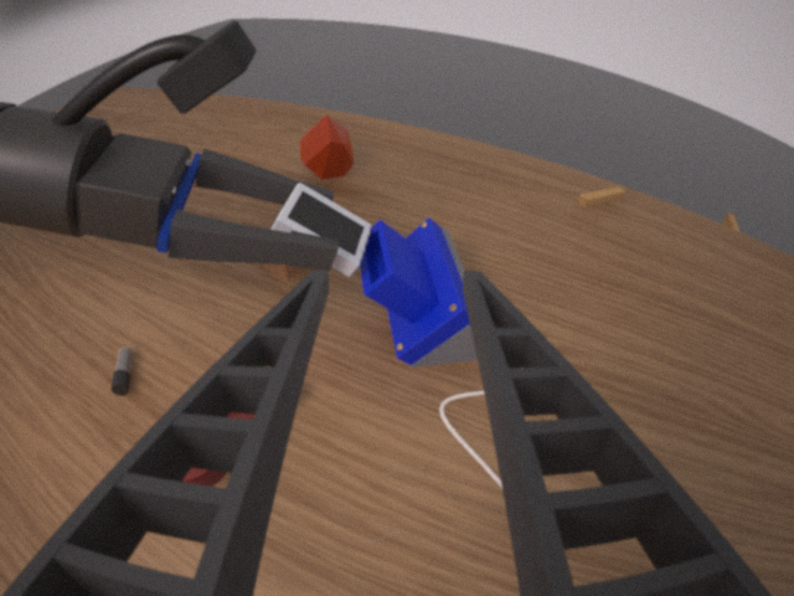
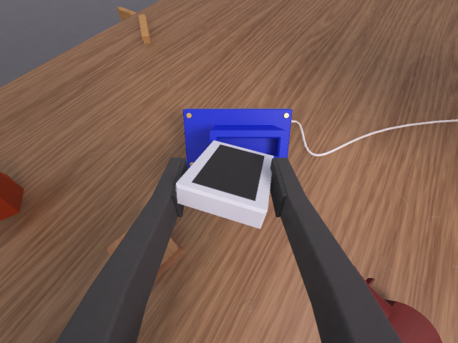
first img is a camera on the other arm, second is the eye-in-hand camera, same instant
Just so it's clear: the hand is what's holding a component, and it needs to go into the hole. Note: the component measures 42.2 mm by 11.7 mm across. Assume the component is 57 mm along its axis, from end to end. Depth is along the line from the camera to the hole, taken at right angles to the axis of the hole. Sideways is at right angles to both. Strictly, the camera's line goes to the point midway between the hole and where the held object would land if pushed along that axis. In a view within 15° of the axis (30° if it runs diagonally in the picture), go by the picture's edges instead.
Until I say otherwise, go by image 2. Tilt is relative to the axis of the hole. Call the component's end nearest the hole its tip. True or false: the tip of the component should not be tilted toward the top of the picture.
True
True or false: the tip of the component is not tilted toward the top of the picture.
False
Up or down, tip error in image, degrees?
Up 12°
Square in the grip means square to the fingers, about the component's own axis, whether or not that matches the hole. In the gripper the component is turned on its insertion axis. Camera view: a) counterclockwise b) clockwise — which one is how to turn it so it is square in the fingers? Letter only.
a
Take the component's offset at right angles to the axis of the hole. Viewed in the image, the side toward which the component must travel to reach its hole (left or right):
Right
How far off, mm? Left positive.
5 mm
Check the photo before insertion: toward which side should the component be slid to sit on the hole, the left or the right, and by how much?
The right, 5 mm
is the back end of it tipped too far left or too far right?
left
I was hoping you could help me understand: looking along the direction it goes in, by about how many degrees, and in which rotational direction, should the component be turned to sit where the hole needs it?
11° counterclockwise
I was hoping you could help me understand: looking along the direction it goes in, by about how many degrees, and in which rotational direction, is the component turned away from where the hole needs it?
11° clockwise
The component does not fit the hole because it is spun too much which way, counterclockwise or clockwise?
clockwise
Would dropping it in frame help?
No
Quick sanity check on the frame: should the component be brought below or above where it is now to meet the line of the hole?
Above
